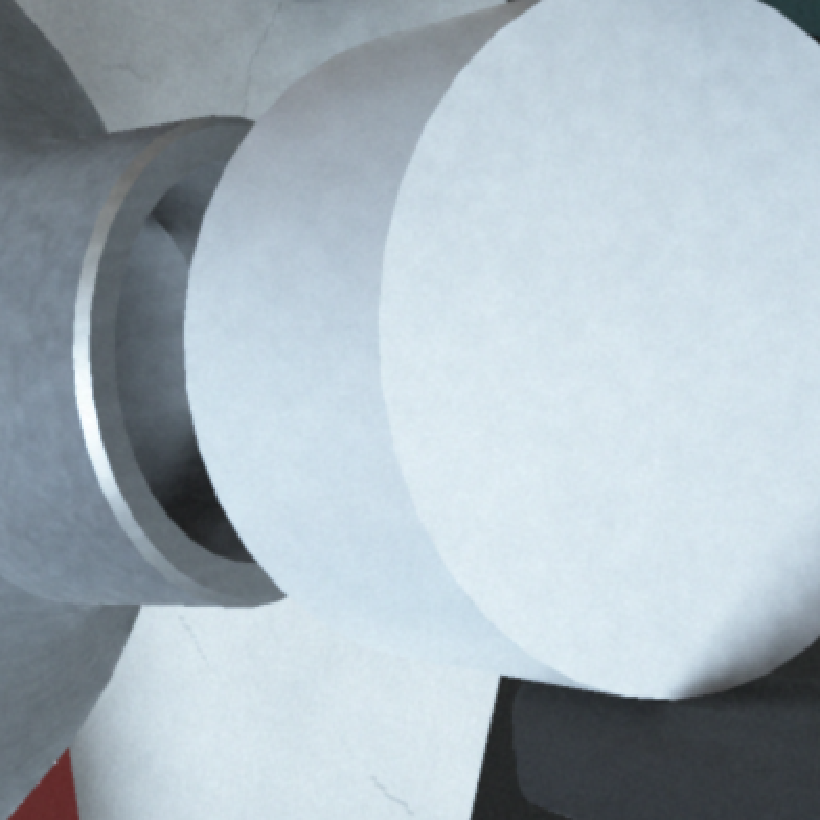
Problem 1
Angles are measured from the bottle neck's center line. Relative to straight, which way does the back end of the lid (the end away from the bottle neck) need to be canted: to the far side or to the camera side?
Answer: Far side
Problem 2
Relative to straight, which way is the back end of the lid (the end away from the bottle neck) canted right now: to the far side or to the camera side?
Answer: Camera side
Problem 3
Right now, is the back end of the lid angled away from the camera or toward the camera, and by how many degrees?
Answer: Toward the camera, 19.9 degrees
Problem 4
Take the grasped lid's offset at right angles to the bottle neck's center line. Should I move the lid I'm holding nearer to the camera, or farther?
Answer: I should move it farther.
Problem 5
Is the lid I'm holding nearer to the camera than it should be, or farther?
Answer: It's nearer than it should be.
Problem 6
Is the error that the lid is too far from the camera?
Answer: No
